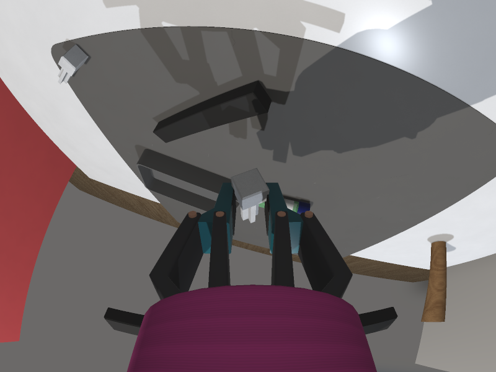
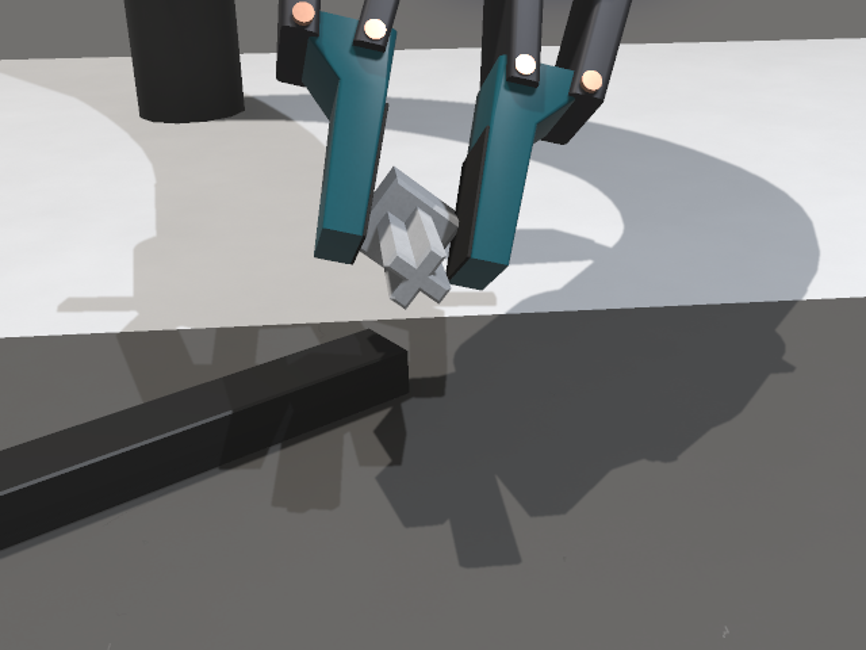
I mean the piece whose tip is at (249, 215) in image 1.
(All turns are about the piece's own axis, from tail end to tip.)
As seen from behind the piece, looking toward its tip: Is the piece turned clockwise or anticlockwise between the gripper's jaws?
Anticlockwise
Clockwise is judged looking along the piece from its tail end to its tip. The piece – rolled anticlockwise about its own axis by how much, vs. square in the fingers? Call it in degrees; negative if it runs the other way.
24
